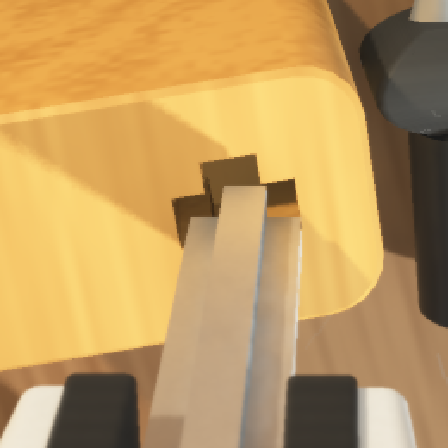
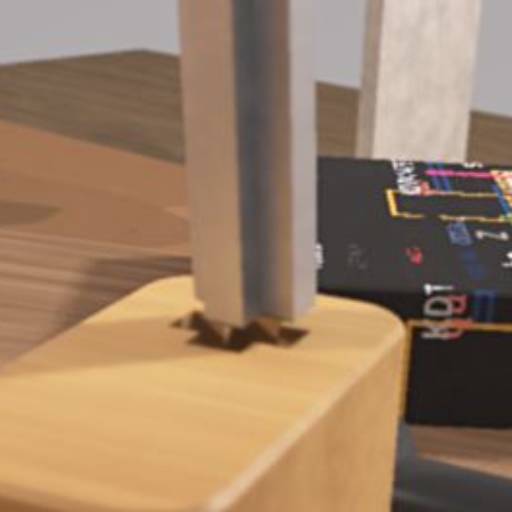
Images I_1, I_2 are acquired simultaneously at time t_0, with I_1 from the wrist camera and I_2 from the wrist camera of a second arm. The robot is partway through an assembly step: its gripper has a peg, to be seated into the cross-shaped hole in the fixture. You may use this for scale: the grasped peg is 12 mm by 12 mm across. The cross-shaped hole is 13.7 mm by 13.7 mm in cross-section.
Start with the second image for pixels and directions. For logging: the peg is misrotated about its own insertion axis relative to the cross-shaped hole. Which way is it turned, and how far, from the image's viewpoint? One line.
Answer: clockwise 7.7 degrees
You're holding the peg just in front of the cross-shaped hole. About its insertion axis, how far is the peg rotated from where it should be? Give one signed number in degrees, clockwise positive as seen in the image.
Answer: +7.7°
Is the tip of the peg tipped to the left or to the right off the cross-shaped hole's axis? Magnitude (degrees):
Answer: 3.6 degrees right
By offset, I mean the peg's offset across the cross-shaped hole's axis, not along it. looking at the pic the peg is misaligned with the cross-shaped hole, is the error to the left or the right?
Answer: to the right
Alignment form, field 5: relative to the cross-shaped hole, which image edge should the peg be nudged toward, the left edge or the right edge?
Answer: Left edge
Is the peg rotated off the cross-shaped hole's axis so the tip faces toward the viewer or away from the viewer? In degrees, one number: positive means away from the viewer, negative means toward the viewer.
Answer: 5.5
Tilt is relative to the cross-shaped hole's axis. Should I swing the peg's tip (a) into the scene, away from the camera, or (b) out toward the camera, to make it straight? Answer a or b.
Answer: b
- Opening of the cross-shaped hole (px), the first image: (237, 213)
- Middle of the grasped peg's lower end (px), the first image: (246, 233)
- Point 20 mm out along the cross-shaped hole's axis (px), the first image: (247, 302)
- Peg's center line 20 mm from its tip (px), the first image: (234, 325)
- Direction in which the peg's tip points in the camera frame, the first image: [0.01, -0.38, 0.92]
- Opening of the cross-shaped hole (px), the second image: (239, 328)
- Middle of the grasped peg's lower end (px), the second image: (255, 305)
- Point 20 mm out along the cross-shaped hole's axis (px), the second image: (245, 134)
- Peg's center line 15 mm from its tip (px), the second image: (250, 164)
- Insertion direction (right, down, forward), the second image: [-0.05, 0.90, 0.43]
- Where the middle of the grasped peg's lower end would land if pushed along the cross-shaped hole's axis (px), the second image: (254, 328)
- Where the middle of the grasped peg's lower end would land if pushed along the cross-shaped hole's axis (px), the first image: (245, 223)
